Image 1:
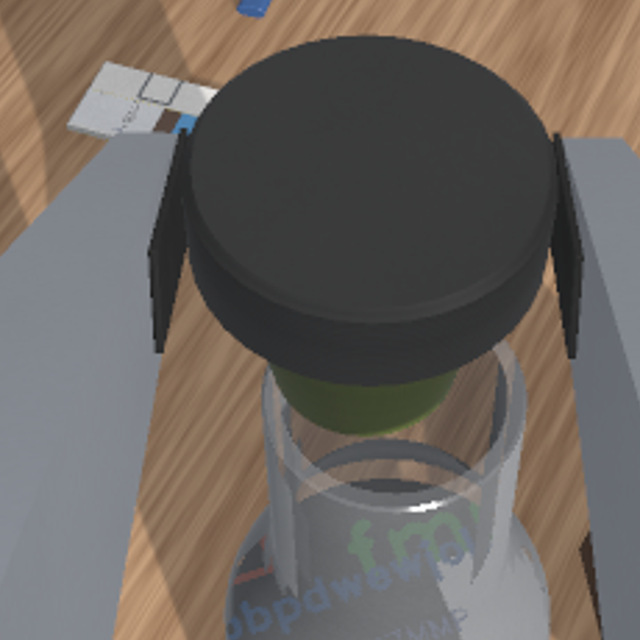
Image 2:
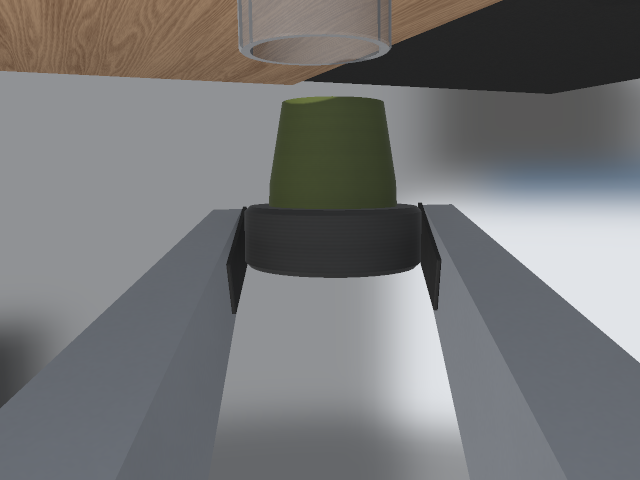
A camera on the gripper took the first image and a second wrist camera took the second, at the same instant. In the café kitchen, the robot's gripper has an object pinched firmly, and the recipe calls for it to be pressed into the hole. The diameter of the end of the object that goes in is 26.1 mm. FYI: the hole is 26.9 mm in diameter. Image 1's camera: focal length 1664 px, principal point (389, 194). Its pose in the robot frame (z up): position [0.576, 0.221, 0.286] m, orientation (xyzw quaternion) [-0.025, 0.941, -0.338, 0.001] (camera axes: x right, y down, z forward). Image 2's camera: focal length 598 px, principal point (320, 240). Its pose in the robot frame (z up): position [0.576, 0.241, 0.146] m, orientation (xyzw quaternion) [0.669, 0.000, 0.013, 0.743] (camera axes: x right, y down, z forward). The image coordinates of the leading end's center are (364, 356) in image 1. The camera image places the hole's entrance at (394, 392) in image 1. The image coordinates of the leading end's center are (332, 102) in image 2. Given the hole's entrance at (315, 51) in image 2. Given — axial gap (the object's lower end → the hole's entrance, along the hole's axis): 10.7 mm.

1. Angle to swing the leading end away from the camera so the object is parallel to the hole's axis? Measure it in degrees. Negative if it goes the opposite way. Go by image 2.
0
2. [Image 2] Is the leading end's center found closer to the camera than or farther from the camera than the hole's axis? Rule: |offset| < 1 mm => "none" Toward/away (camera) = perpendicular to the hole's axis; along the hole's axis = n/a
closer
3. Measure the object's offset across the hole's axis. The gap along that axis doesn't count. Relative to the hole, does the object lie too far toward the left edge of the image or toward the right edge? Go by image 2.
It lies too far toward the right edge.
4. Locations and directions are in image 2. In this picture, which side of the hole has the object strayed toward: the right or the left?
It has strayed toward the right.
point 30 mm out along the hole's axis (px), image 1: (398, 234)
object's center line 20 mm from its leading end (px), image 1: (367, 246)
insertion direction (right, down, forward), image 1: [-0.01, 0.64, 0.77]
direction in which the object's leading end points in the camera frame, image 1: [-0.03, 0.64, 0.77]
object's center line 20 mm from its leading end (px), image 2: (332, 200)
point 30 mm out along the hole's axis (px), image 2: (317, 197)
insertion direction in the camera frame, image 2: [-0.02, -0.99, -0.11]
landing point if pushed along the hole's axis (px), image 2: (332, 49)
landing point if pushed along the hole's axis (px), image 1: (364, 407)
